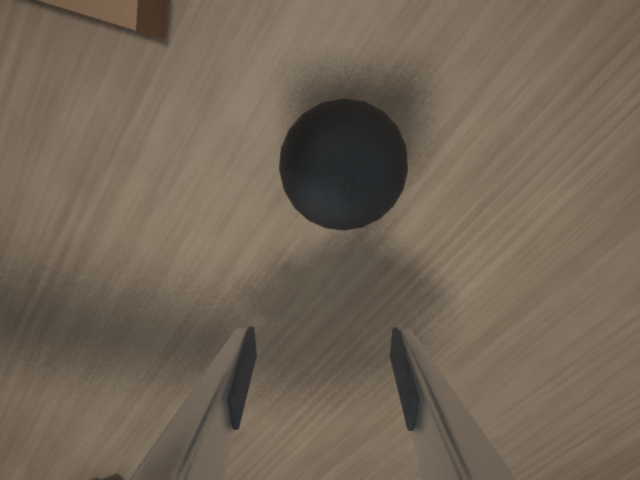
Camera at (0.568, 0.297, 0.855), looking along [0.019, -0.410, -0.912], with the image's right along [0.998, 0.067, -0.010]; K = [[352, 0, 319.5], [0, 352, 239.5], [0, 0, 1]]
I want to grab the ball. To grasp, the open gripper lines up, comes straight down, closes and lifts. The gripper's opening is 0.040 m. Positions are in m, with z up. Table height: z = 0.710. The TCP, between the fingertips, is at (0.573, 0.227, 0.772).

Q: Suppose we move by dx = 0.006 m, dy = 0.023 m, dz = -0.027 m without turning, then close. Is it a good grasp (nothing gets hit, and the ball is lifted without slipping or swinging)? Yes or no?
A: No

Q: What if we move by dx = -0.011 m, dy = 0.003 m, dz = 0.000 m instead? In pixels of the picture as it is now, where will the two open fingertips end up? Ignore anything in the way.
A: (218, 331) and (354, 332)

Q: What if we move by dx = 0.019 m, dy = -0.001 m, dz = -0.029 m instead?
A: (320, 293) and (427, 294)

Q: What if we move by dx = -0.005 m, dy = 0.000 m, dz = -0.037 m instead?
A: (259, 276) and (361, 277)

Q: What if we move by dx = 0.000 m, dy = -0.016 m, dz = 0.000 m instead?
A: (256, 380) and (383, 381)
